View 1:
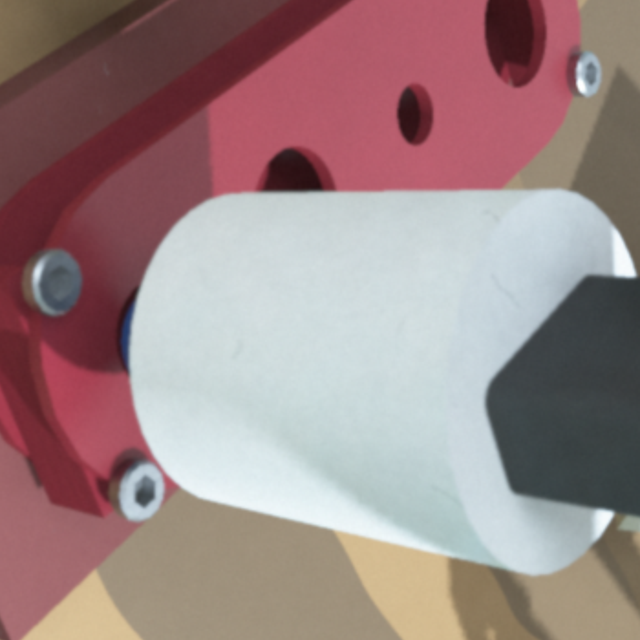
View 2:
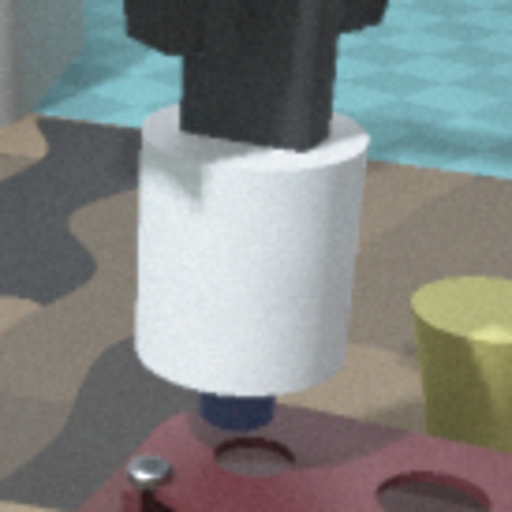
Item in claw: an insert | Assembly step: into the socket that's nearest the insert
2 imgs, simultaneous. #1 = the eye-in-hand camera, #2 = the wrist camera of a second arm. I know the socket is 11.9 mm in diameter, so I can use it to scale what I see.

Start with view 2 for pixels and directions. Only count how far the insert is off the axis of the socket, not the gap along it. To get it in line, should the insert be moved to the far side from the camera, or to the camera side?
To the camera side, 4 mm.
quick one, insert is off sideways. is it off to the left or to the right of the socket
to the left
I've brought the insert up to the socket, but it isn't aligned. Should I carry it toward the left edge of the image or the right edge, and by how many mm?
The right edge, 3 mm
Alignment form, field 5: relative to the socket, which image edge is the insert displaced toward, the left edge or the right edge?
Left edge
